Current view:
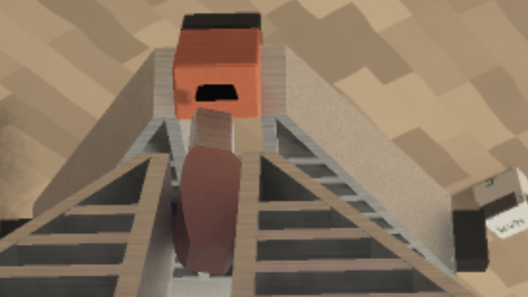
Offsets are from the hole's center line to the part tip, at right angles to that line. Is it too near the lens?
No
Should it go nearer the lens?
Yes
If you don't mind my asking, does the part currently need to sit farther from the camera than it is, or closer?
closer
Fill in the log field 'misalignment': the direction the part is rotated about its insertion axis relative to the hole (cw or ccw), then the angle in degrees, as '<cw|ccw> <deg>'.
cw 13
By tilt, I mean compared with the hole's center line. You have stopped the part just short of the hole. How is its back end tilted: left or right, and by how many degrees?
Right, 2°
